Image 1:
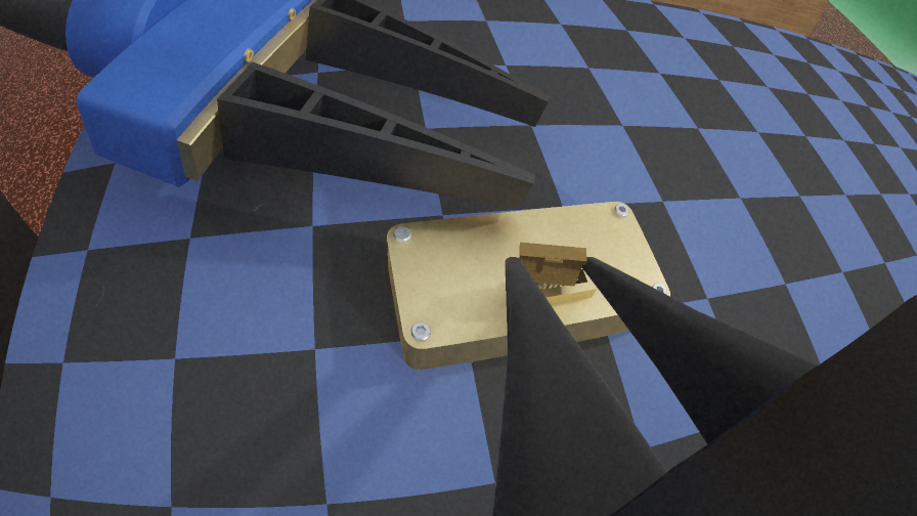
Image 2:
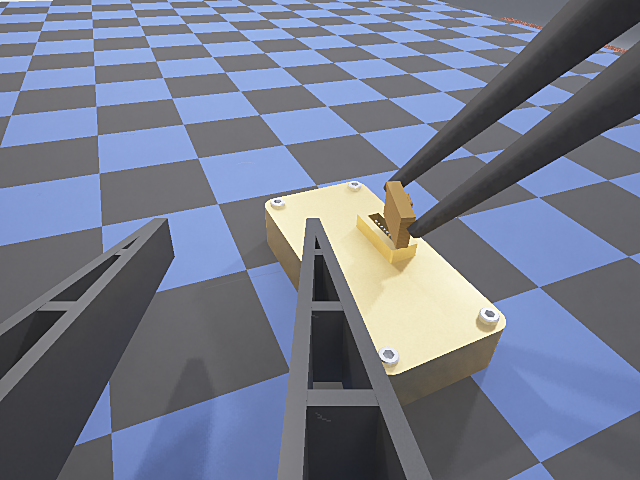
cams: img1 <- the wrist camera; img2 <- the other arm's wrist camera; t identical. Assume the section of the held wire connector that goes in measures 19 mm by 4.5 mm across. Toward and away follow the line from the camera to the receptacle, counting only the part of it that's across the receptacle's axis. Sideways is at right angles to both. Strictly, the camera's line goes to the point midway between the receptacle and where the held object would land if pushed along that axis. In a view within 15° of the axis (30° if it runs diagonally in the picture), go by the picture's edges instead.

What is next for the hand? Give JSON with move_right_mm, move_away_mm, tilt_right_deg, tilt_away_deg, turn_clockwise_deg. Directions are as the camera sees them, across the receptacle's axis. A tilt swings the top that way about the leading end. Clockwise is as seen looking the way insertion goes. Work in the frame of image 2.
{"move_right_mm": -3.3, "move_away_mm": 4.4, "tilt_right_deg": -1, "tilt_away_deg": 6, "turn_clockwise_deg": -18}
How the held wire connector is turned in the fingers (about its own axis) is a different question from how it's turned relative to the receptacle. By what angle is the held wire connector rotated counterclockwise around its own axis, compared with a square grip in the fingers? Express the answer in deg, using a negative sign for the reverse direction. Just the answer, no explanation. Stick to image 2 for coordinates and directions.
-6.0
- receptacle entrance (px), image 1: (559, 279)
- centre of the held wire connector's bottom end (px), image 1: (545, 278)
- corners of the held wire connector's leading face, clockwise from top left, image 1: (517, 270), (574, 275), (574, 286), (516, 281)
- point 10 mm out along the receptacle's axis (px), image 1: (568, 263)
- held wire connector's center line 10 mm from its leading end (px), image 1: (550, 261)
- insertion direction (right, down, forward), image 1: [-0.09, 0.55, 0.83]
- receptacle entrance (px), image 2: (386, 227)
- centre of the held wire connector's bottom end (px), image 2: (394, 230)
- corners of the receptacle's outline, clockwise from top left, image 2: (367, 215), (378, 212), (406, 240), (394, 243)
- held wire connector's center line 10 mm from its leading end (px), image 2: (398, 209)
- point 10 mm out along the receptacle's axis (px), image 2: (389, 205)
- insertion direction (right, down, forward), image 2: [-0.03, 0.80, 0.60]
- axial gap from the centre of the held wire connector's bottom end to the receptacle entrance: 2.1 mm
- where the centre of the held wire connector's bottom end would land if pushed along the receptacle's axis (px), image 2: (394, 235)
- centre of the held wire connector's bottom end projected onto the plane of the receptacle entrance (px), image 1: (544, 281)
